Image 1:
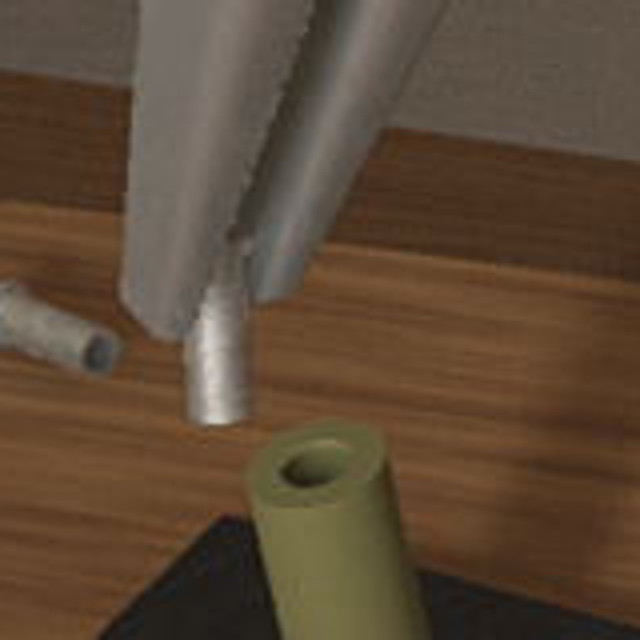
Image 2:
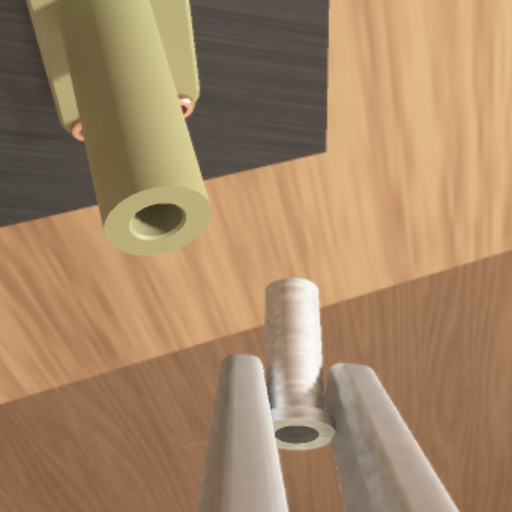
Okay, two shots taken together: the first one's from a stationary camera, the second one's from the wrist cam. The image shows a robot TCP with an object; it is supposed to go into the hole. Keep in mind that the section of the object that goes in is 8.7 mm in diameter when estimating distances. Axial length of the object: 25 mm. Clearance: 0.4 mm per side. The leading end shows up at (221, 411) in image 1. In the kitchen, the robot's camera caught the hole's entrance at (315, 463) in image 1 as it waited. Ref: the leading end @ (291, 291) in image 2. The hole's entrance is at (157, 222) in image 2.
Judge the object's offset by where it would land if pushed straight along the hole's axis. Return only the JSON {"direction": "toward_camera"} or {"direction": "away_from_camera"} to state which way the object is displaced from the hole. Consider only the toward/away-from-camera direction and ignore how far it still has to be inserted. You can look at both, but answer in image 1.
{"direction": "toward_camera"}
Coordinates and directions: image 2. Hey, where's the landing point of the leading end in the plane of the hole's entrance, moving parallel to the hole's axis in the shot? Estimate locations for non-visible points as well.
(256, 187)
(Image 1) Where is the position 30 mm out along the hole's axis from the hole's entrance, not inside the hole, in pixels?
(273, 284)
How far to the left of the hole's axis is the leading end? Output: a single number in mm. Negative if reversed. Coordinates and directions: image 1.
10.5
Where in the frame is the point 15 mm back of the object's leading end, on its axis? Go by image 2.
(294, 374)
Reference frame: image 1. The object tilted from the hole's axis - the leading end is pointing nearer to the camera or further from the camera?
nearer
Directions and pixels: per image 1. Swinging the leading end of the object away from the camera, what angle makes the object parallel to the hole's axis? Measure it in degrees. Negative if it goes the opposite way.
11
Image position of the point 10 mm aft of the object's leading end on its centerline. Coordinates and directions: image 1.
(216, 340)
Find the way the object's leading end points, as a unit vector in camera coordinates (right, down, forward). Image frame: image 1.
[0.03, 0.98, 0.21]
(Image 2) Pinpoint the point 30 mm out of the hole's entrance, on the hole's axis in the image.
(194, 364)
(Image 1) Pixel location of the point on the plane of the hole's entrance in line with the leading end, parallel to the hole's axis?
(255, 548)
